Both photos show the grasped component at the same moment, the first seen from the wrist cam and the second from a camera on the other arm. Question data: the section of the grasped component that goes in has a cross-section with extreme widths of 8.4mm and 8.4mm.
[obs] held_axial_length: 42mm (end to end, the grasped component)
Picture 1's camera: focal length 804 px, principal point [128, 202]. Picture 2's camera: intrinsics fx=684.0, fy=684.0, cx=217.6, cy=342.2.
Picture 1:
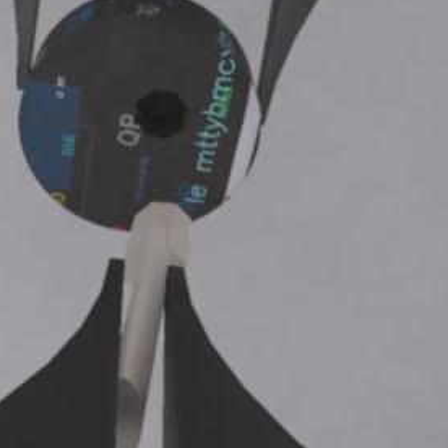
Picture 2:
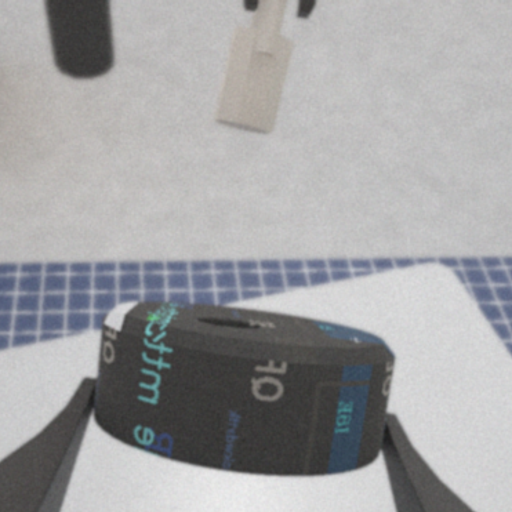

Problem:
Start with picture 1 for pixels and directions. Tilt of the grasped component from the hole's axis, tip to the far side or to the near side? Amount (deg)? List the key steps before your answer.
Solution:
If it were straight, the grasped component would be seen about 33° from end-on
It's seen about 30° from end-on
Its rear end leans 33 - 30 = 3° to the near side, so its tip points to the far side
Final answer: far side, 3°
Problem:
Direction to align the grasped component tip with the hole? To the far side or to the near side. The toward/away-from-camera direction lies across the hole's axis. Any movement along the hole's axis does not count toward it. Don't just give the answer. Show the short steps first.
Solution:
Picture 1: tip at [163, 226], hole at [161, 115]
Picture 2: tip at [242, 127], hole at [228, 322]
Let g be the gap along the axis, d the offset away from picture 1's camera, and s the offset to the right in picture 1
s ≈ 0.6 mm
In picture 1 it looks 16.6 mm out along the axis: 0.43 g + 0.9 d = 16.6
In picture 2 it looks 28.4 mm out along the axis: 0.99 g + 0.12 d - 0.02 s = 28.4
Solving: g = 28.1 mm, d = 5.0 mm
Final answer: near side
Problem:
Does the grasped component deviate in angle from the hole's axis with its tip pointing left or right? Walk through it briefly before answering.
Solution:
Tip at [163, 226]
30 mm back along its center line: [137, 351]
If it were straight, that would be at [162, 365]
The difference has a component of 24.7 px left
At about 8.52 px/mm, that's 24.7 / 8.52 = 2.9 mm
Its rear end leans asin(2.9 / 30) = 6° that way, so its tip points right
Final answer: right
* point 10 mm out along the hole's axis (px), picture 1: [160, 140]
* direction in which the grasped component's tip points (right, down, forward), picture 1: [0.14, -0.46, 0.88]
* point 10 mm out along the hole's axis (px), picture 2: [237, 253]
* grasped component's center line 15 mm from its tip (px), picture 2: [267, 19]
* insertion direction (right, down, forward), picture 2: [-0.12, 0.98, 0.15]
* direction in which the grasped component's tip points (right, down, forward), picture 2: [-0.23, 0.95, 0.20]
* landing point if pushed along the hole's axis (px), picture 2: [218, 317]
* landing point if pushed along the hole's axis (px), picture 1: [164, 141]
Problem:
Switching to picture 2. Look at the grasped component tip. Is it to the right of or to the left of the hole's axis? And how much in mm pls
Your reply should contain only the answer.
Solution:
left, 1.5 mm
